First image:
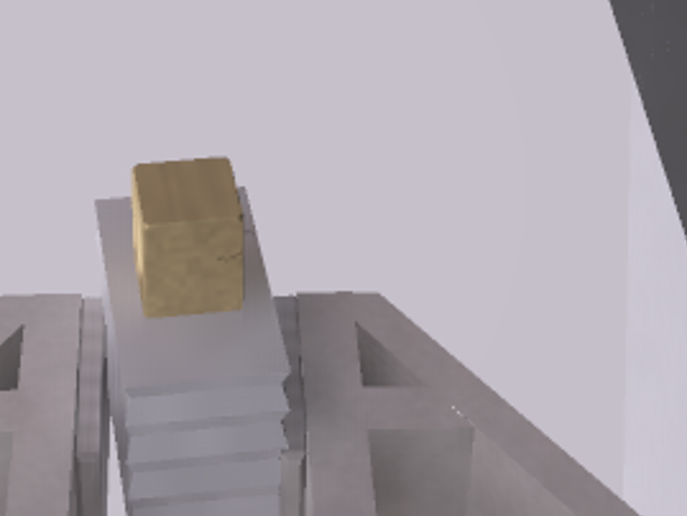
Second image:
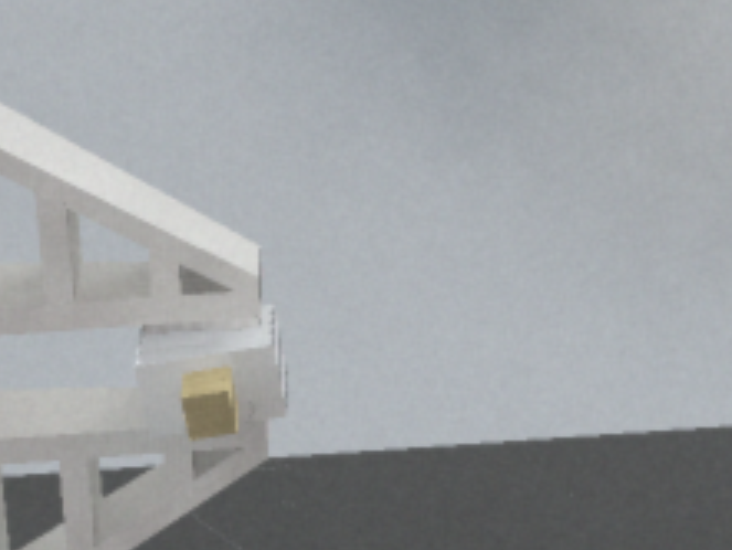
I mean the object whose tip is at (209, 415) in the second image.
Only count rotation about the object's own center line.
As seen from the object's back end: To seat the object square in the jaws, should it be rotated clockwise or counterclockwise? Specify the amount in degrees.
Counterclockwise, 7 deg

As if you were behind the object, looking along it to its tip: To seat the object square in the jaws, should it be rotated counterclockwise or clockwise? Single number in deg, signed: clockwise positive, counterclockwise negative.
-7

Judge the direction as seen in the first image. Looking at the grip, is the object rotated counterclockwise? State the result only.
Yes

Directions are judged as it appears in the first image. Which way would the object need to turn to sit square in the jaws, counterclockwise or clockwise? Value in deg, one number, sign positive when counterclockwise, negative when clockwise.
-7
